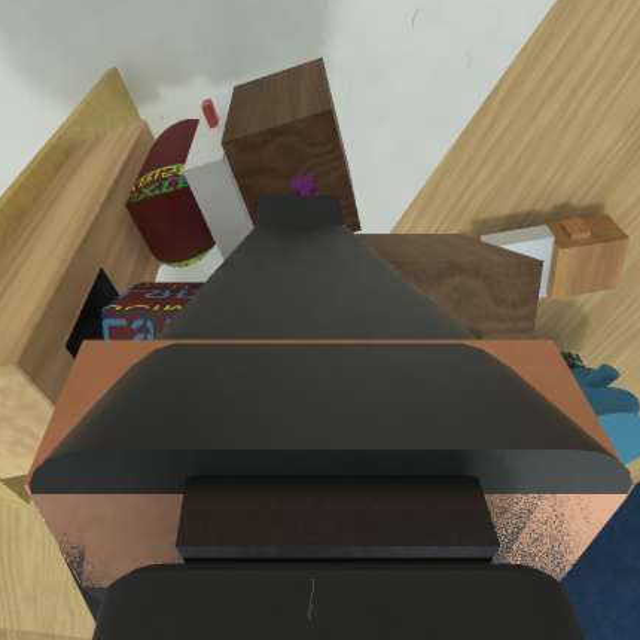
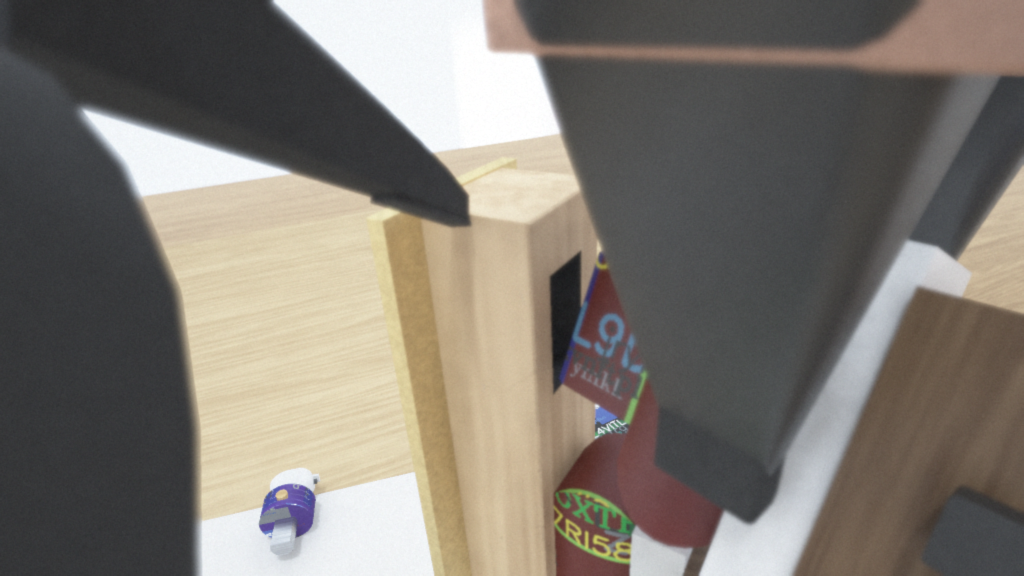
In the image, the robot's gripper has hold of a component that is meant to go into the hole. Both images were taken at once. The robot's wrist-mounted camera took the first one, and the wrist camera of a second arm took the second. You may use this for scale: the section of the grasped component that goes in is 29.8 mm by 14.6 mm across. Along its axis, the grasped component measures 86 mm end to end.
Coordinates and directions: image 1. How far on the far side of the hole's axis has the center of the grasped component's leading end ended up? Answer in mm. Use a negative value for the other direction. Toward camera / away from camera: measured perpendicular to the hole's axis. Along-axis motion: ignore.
-2.8
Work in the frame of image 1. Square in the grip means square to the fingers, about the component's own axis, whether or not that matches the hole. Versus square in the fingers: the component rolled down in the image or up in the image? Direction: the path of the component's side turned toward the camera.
up
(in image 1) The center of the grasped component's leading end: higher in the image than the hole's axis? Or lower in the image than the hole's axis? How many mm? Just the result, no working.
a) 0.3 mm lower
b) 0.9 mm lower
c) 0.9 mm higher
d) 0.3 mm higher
b
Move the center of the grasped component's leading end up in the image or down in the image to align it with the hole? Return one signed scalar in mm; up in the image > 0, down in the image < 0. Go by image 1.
0.9
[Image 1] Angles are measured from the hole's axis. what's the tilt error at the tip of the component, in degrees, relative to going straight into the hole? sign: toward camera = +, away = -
+10.5°
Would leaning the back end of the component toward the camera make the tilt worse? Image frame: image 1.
No
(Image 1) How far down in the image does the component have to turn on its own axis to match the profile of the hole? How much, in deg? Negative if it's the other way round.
25.2
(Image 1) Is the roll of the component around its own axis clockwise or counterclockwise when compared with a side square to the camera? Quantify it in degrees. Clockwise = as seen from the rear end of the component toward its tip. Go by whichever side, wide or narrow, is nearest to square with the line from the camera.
counterclockwise, 15.5°
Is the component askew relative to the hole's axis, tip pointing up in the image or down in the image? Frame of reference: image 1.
up
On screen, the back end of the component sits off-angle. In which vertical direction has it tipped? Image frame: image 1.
Down
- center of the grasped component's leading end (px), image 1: (122, 324)
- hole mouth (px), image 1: (100, 326)
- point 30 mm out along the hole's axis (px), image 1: (214, 297)
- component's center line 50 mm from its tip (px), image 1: (333, 324)
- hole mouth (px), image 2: (567, 323)
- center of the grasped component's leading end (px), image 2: (598, 317)
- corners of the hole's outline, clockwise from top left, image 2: (549, 276), (581, 249), (581, 361), (553, 395)
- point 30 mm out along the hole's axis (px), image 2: (701, 356)
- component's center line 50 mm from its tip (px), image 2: (839, 428)
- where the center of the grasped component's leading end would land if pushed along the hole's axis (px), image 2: (568, 310)
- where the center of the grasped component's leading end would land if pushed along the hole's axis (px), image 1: (95, 331)
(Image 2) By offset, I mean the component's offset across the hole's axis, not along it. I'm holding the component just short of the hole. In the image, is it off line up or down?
up
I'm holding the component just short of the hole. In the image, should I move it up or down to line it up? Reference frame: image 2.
down
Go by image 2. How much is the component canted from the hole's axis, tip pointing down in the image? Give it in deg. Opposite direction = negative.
-9.7
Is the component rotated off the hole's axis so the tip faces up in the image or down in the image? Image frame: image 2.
up
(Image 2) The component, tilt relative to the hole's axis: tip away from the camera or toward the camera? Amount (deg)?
away, 14.5°
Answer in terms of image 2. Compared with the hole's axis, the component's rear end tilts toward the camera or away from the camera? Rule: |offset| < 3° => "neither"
toward
